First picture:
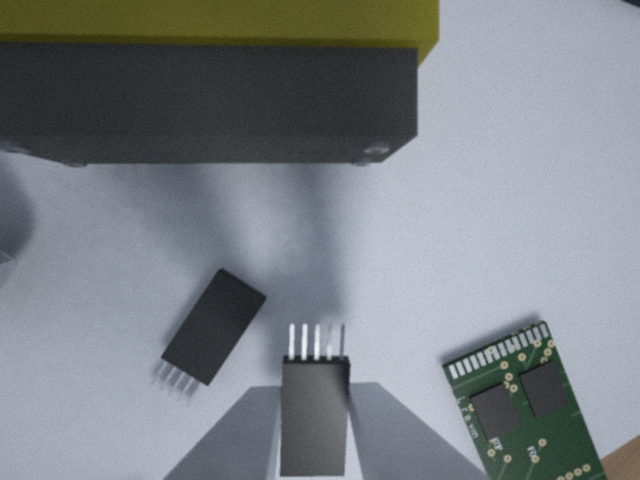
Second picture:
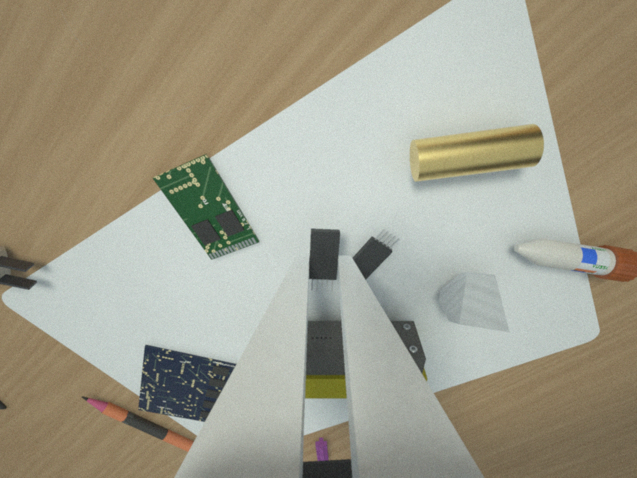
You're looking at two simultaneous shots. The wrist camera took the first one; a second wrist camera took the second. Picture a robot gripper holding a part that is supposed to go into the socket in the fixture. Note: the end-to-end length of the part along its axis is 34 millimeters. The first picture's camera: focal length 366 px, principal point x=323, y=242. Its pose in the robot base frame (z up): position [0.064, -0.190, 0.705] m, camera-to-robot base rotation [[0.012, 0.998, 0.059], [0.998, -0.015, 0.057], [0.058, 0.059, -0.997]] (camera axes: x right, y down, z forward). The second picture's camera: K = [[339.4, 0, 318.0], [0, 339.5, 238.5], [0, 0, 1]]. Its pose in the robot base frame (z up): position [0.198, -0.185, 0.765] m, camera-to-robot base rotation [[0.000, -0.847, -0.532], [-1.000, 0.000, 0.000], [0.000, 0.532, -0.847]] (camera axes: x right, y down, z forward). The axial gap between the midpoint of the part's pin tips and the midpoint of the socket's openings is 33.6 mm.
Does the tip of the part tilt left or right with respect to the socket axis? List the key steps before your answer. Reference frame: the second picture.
Tip at x=321, y=290
30 mm back along its center line: x=325, y=237
If it were straight, that would be at x=322, y=240
The difference has a component of 2.8 px right
At about 2.15 px/mm, that's 2.8 / 2.15 = 1.3 mm
Its rear end leans asin(1.3 / 30) = 2° that way, so its tip points left
Final answer: Left

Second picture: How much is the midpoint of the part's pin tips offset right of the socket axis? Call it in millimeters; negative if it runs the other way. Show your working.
Tip at x=321, y=290, socket at x=321, y=337
Gap along the axis ≈ 33.6 mm
Pushed straight in, it lands at x=321, y=336
Its miss has a component of 0.0 px left
Scale that way ≈ 1.79 px/mm
Offset = 0.0 / 1.79 = 0.0 mm
Final answer: 0.0

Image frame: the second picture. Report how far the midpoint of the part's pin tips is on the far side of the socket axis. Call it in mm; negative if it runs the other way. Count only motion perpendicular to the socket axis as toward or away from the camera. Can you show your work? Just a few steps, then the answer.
The second picture: tip at x=321, y=290, socket at x=321, y=337
The first picture: tip at x=317, y=323, socket at x=315, y=152
Let g be the gap along the axis, d the offset away from the second picture's camera, and s the offset to the right in the second picture
s ≈ 0.0 mm
In the second picture it looks 23.0 mm out along the axis: 0.66 g + 0.75 d = 23.0
In the first picture it looks 33.2 mm out along the axis: 0.98 g + 0.18 d - 0.01 s = 33.2
Solving: g = 33.7 mm, d = 1.0 mm
Final answer: +1.0

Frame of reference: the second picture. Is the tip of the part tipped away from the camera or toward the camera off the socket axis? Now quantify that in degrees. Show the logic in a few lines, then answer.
If it were straight, the part would be seen about 49° from end-on
It's seen about 56° from end-on
Its rear end leans 56 - 49 = 7° away from the camera, so its tip points toward the camera
Final answer: Toward, 7°

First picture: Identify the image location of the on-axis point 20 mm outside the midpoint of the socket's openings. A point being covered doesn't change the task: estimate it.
x=317, y=256

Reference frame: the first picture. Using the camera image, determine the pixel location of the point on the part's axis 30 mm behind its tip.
x=312, y=456

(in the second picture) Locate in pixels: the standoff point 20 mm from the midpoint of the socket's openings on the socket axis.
x=321, y=311

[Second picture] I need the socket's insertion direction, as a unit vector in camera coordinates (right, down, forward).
[0.00, 0.85, 0.53]

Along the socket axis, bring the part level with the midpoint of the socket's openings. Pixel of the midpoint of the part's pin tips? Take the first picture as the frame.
x=315, y=153

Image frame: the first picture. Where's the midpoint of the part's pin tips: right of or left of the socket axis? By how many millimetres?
0.0 mm

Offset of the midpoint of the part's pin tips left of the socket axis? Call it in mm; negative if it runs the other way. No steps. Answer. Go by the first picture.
0.0
